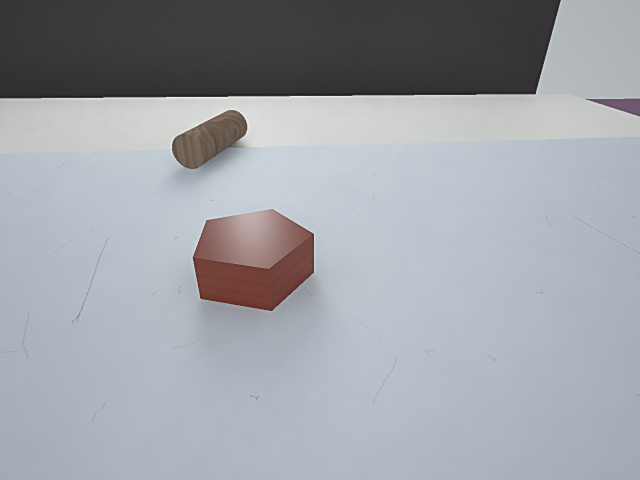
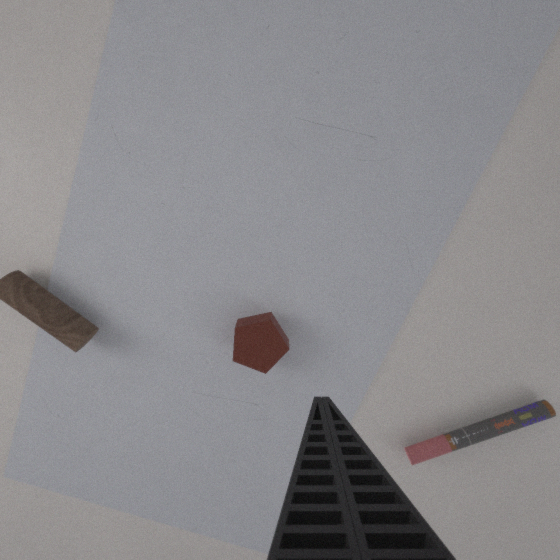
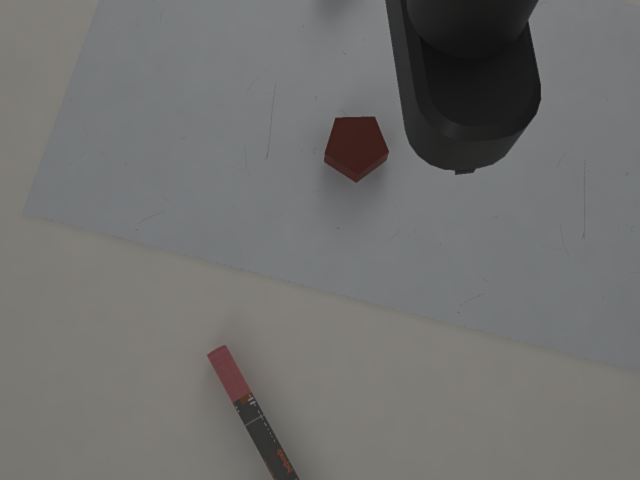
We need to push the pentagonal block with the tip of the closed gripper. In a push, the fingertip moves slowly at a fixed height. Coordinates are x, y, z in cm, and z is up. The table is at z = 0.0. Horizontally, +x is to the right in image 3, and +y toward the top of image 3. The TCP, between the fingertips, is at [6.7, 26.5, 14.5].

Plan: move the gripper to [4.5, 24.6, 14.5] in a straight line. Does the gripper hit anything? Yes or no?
No
